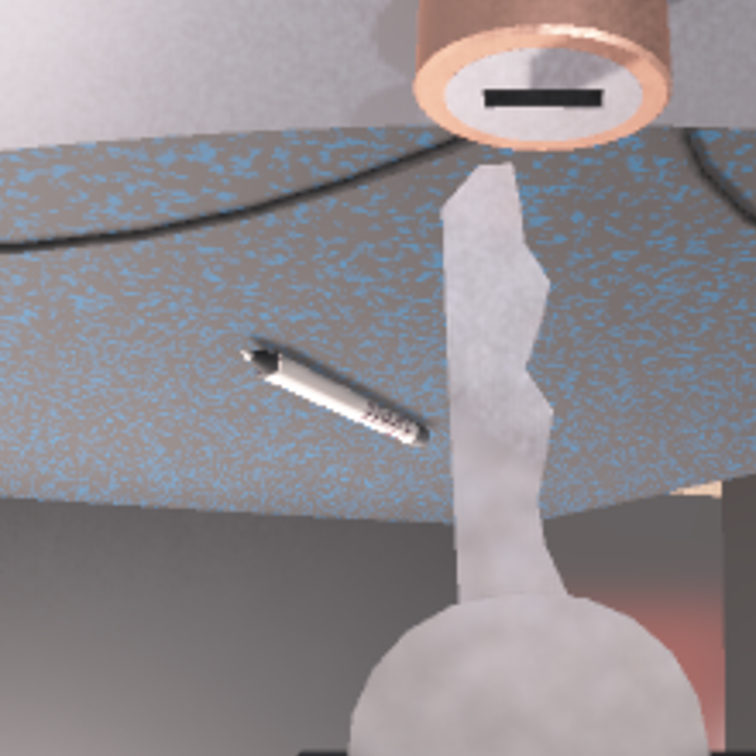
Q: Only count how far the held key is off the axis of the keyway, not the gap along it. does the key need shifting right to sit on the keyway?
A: yes
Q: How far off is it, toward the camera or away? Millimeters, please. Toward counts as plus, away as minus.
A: -3 mm
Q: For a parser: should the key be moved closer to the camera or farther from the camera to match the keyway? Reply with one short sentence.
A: It should be moved closer to the camera.
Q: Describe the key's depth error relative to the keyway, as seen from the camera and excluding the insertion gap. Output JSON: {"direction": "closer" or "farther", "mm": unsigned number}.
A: {"direction": "farther", "mm": 3}
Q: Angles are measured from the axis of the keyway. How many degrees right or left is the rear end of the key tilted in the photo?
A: 3.2° right.
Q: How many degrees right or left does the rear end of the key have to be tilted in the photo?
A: 3.2° left.
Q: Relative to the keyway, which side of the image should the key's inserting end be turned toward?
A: Right
